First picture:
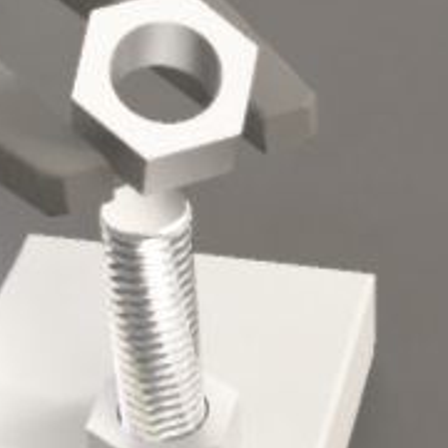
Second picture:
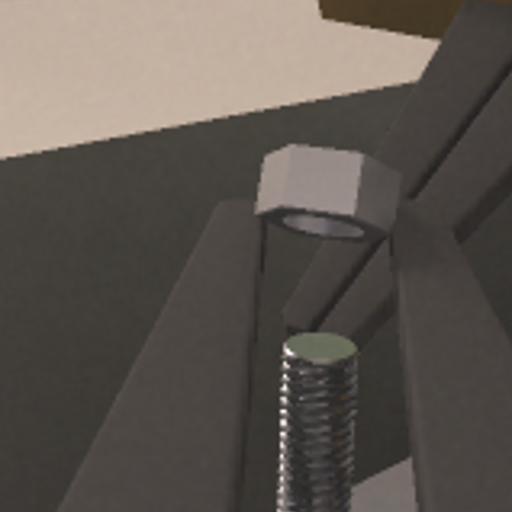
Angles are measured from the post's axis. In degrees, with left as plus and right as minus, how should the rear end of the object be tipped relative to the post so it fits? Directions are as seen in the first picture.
+5°

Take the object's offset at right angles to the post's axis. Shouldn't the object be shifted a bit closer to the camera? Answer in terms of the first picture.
No

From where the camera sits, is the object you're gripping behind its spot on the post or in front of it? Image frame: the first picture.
In front

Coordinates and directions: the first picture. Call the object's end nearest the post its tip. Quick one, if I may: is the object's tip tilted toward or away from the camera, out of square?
Away

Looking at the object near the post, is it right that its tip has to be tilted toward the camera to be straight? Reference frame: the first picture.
Yes

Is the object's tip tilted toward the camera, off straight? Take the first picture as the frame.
No.

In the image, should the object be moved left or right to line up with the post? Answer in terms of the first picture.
Left
